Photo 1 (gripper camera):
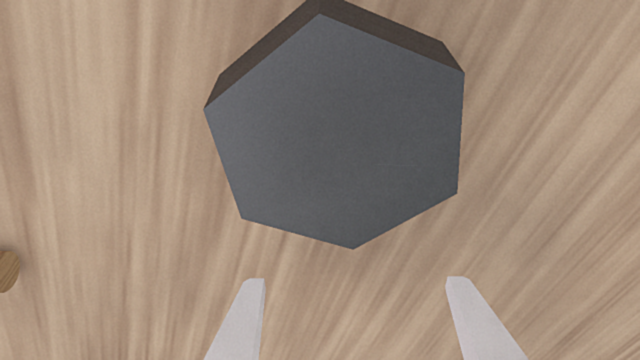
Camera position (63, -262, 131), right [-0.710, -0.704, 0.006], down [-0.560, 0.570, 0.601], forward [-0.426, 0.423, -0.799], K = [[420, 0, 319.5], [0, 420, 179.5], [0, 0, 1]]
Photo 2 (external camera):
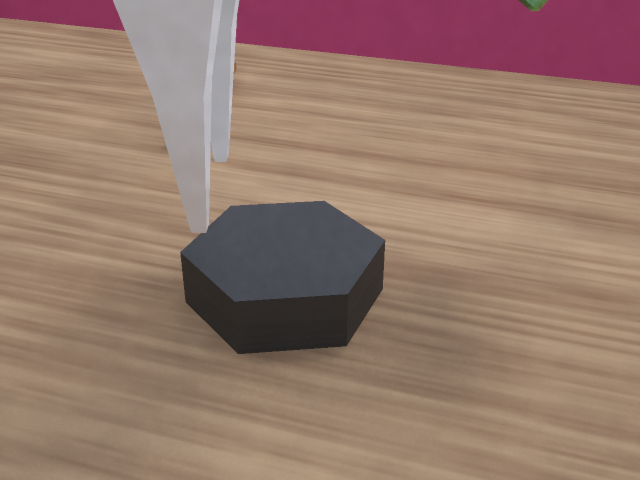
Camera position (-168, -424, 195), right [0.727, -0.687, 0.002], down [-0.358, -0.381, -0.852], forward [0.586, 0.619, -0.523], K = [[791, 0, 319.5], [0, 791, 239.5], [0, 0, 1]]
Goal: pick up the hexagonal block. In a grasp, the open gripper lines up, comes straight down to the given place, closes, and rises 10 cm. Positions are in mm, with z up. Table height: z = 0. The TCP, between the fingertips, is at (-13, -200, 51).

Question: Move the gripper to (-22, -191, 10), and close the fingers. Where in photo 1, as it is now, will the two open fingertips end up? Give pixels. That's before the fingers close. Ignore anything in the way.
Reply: (278, 220) and (414, 218)

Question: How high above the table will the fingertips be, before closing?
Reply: 10 mm

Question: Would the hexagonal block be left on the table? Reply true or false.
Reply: true

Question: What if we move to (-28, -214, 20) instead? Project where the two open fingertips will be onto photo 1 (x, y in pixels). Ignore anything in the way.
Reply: (334, 213) and (484, 211)

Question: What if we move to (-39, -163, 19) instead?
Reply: (262, 292) and (389, 290)

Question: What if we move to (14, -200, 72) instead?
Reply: (165, 302) and (400, 300)
